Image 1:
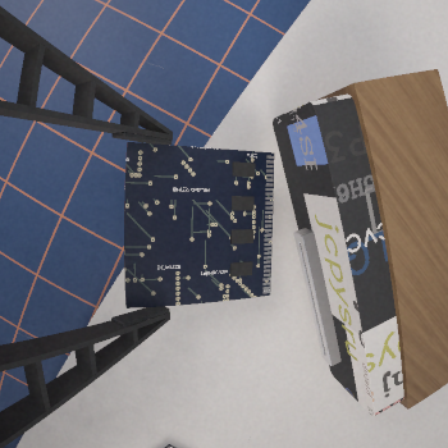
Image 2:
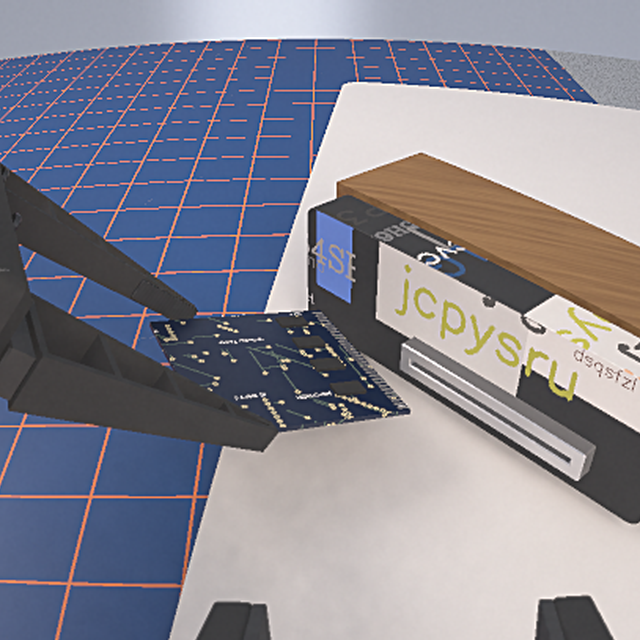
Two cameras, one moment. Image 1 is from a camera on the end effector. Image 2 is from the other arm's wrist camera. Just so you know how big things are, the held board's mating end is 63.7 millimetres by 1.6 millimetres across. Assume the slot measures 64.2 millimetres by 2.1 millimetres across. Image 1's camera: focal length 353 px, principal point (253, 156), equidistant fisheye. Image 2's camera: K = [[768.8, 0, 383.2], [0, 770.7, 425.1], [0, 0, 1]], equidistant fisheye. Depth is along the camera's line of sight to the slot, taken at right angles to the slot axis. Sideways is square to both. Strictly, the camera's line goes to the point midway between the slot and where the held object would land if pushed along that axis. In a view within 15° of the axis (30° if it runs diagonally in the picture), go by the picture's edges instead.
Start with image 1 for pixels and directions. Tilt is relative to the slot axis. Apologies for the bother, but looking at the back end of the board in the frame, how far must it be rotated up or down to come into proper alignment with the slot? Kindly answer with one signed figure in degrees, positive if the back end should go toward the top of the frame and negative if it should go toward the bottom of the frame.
-11°

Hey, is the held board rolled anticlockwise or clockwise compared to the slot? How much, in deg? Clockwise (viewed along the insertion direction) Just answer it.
0 degrees

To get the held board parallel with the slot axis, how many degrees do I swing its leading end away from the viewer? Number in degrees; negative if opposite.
-18

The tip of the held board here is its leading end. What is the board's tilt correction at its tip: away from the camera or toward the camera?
The tip needs 18° toward the camera.
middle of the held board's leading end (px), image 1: (271, 225)
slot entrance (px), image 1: (313, 303)
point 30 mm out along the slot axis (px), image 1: (254, 325)
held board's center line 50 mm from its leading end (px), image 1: (158, 227)
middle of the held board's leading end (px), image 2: (361, 357)
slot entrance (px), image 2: (485, 409)
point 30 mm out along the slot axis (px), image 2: (421, 455)
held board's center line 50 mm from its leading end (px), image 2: (218, 371)
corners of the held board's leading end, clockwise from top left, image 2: (321, 311), (409, 407), (408, 411), (320, 315)
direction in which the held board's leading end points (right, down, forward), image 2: [0.84, -0.12, 0.52]
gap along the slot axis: 1.07 cm
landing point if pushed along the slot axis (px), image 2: (384, 344)
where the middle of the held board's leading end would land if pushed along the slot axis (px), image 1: (294, 218)
